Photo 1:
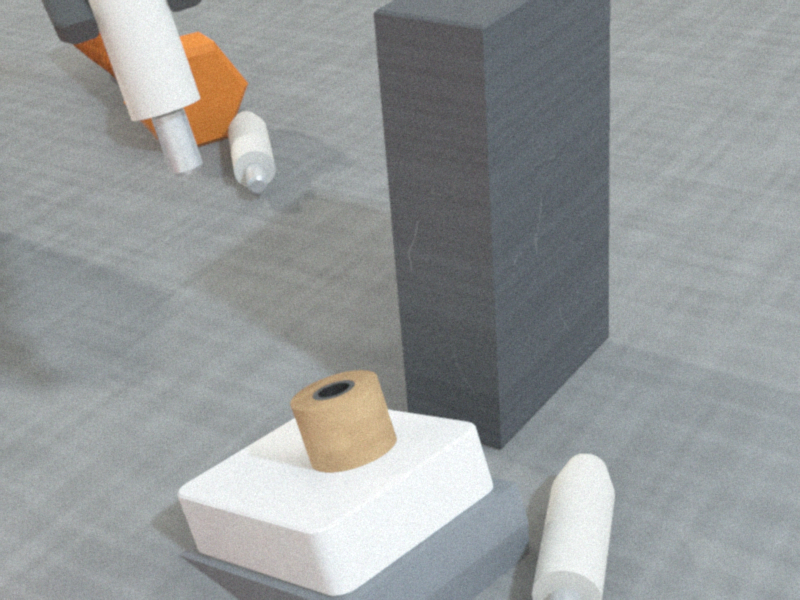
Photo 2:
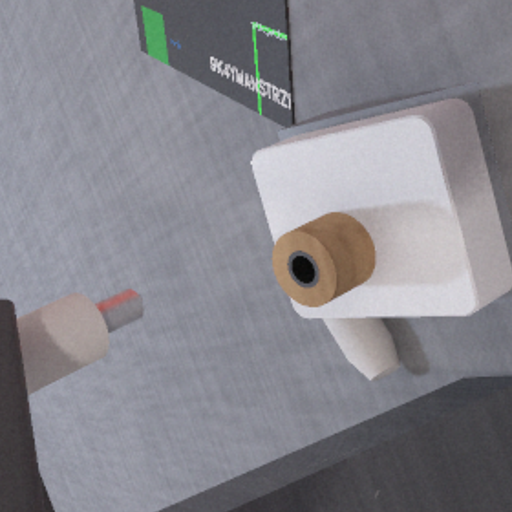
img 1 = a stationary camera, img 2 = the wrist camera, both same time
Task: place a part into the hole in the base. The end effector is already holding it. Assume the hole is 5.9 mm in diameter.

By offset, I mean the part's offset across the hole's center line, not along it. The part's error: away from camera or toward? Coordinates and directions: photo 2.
Toward the camera.
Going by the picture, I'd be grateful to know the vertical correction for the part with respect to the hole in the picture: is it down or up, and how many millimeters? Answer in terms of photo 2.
Down, 8.1 mm
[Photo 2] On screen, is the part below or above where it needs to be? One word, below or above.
above
